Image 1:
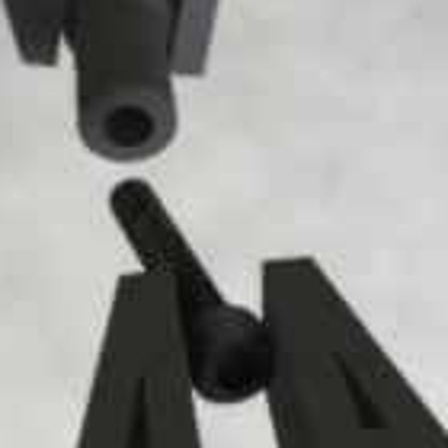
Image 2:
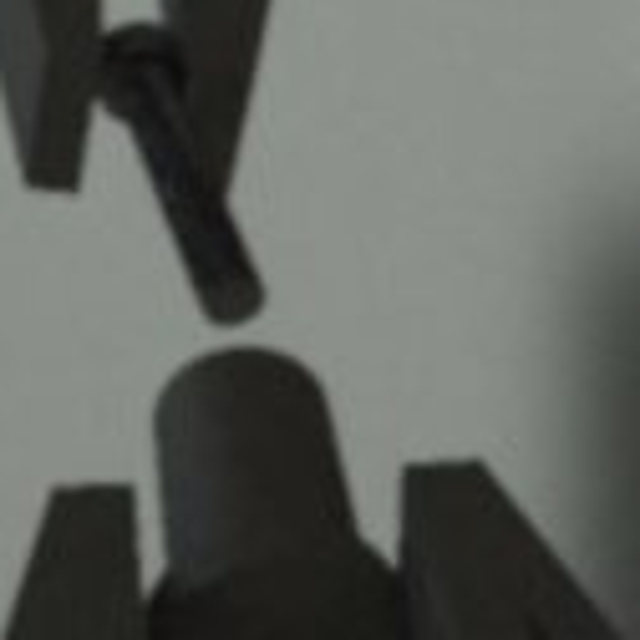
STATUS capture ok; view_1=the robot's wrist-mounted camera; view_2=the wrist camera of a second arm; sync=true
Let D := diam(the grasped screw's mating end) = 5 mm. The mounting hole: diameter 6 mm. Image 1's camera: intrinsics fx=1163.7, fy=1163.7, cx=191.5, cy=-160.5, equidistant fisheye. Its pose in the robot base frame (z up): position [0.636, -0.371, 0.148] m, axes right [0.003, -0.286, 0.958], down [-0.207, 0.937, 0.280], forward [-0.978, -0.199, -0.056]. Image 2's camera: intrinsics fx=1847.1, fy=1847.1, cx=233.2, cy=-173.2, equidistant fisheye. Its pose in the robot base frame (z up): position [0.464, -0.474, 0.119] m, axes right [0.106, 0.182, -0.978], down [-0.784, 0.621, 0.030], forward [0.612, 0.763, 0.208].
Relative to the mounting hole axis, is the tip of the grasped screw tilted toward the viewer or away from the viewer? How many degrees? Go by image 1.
Away, 11°
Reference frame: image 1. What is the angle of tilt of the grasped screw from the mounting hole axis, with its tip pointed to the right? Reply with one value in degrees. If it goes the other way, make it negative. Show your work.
Tip at (130, 197)
30 mm back along its center line: (238, 370)
If it were straight, that would be at (155, 432)
The difference has a component of 87.9 px to the right
At about 12.18 px/mm, that's 87.9 / 12.18 = 7.2 mm
Its rear end leans asin(7.2 / 30) = 14° that way, so its tip points to the left
Answer: -14
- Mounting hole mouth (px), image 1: (128, 127)
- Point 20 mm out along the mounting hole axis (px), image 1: (141, 253)
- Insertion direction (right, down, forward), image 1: [-0.11, -0.42, 0.90]
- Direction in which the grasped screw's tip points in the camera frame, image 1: [-0.34, -0.21, 0.92]
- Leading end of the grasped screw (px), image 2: (235, 304)
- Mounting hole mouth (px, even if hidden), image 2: (240, 416)
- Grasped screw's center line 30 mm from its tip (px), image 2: (132, 57)
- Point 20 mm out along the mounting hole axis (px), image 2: (216, 265)
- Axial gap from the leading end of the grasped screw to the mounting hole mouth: 12.7 mm
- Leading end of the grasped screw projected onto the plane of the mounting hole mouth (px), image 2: (252, 403)
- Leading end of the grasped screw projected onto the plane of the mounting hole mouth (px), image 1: (122, 120)
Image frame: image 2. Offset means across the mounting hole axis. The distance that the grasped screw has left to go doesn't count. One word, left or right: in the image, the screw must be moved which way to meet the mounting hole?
left
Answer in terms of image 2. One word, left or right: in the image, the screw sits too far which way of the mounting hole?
right
